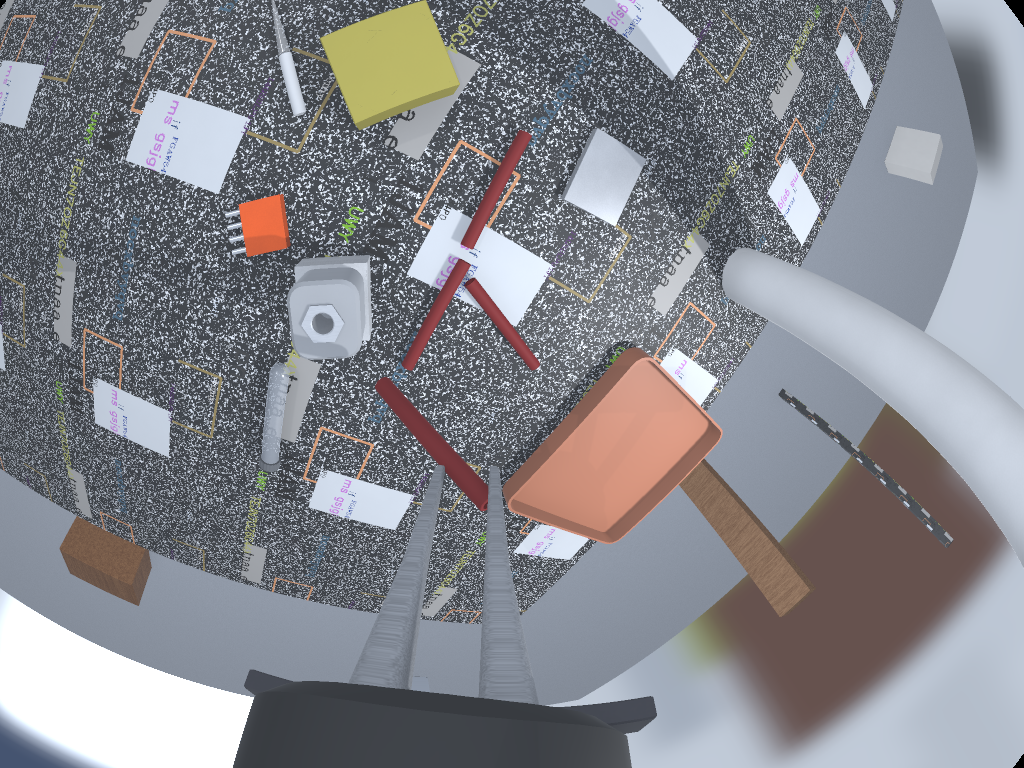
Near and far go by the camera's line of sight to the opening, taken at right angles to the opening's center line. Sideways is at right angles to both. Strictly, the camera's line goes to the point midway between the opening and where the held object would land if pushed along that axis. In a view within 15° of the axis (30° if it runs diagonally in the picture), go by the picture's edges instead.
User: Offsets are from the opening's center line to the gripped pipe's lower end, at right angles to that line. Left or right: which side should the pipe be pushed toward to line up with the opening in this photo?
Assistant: left
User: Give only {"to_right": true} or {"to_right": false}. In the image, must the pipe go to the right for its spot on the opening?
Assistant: {"to_right": false}
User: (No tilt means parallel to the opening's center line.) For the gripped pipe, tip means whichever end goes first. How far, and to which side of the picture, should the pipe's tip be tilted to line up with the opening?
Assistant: 31° to the right
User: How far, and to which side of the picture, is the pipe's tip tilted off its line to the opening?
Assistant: 31° to the left
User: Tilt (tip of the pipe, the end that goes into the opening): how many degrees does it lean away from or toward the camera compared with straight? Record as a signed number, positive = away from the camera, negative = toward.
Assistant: -3°
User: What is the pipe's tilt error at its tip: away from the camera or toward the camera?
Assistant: The tip is off by 3° toward the camera.
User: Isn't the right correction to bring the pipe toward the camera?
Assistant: Yes
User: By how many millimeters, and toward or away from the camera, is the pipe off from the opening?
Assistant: 15.4 mm away from the camera.
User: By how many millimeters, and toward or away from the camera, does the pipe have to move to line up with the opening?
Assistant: 15.4 mm toward the camera.
